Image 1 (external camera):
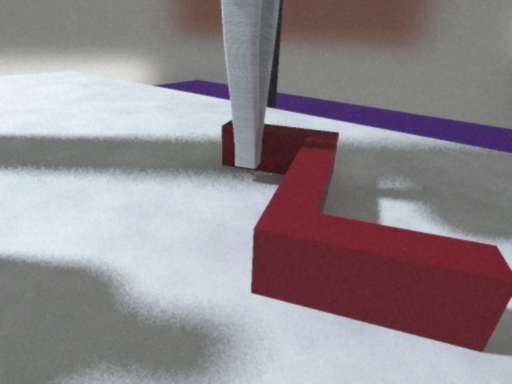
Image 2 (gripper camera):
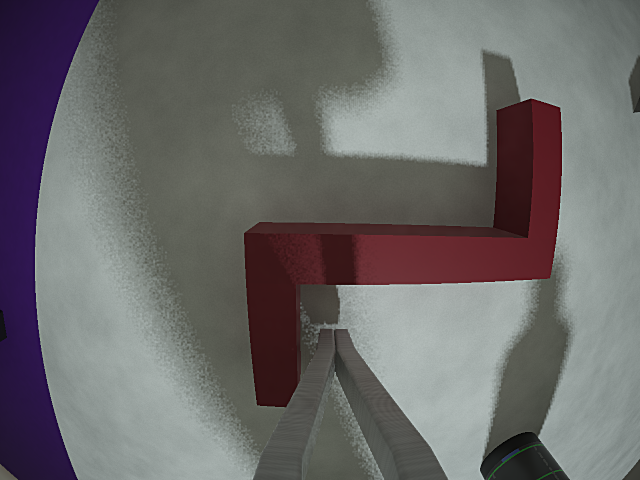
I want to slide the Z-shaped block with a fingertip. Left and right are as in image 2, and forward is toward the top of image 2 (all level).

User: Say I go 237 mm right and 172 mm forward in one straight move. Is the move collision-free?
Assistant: No.
